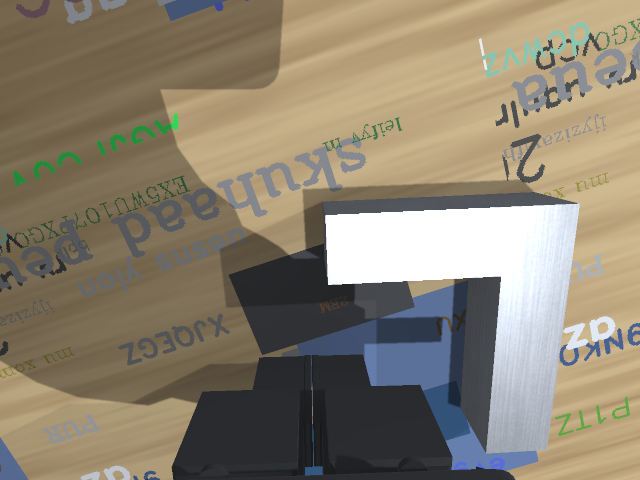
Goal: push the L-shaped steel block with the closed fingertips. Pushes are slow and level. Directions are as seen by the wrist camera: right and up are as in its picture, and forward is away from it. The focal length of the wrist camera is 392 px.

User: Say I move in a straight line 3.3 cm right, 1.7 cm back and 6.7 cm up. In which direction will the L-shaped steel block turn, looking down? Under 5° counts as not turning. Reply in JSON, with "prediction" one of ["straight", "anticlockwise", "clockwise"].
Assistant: {"prediction": "clockwise"}

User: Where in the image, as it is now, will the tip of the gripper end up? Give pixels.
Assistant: (435, 141)

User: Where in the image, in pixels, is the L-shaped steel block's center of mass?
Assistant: (472, 291)

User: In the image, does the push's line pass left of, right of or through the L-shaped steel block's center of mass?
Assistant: Left of it

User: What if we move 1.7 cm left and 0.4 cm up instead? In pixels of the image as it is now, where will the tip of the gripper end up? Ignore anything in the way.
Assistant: (254, 361)

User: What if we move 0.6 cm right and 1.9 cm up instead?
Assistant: (331, 313)

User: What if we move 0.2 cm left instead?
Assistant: (304, 373)
